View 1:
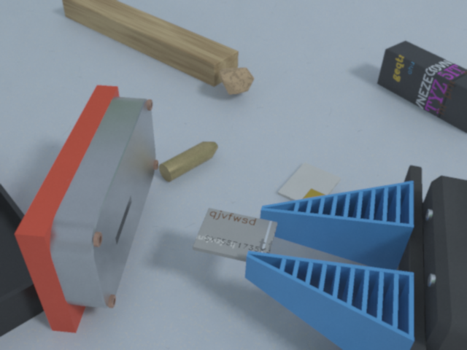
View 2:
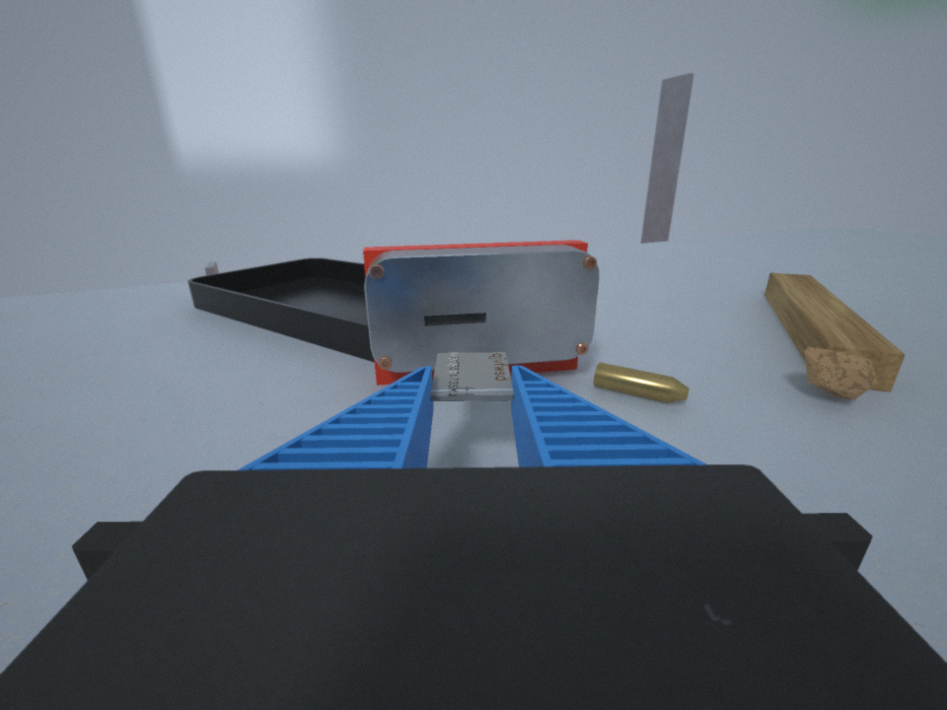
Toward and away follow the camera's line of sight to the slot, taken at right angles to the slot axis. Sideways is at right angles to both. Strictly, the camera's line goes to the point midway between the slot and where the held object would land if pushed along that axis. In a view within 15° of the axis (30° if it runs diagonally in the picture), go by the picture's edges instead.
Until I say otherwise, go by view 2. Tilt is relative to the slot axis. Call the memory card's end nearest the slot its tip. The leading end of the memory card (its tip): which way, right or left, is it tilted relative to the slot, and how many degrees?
Right, 8.7°
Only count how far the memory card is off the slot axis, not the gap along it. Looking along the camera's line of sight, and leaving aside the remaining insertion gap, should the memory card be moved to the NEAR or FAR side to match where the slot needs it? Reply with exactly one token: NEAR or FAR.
NEAR
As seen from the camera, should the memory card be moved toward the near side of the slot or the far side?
near
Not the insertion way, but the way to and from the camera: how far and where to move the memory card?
3.1 mm closer to the camera
